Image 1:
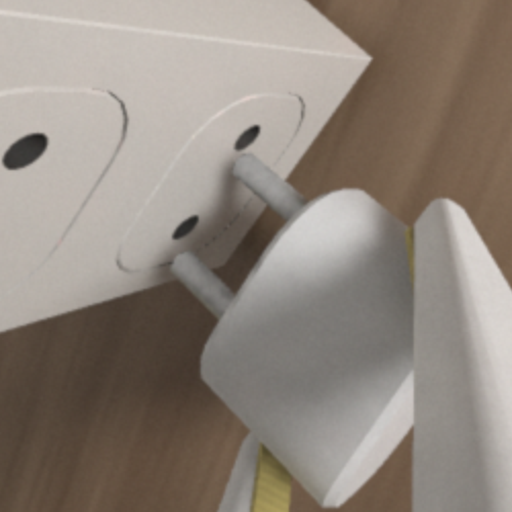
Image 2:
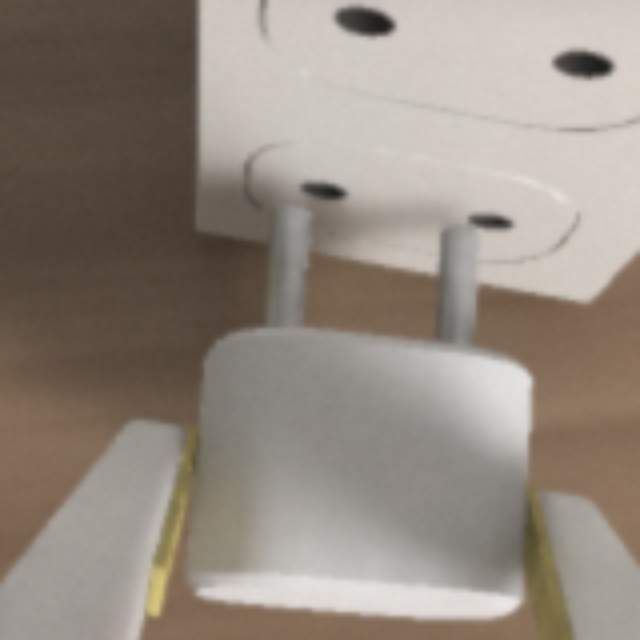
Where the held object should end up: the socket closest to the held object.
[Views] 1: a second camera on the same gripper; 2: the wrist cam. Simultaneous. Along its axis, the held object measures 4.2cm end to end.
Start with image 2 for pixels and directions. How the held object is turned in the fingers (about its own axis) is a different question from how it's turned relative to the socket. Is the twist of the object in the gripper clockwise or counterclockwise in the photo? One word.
clockwise
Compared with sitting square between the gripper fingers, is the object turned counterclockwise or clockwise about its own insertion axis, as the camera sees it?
Clockwise
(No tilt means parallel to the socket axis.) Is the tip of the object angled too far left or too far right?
Too far left
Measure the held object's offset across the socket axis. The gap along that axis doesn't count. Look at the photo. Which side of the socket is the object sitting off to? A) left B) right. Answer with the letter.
A
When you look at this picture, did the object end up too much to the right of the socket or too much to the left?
left
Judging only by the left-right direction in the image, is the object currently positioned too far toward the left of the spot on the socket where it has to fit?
Yes
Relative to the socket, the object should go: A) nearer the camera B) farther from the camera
B
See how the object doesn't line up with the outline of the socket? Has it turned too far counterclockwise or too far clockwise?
clockwise
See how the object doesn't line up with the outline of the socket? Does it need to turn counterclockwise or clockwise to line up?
counterclockwise
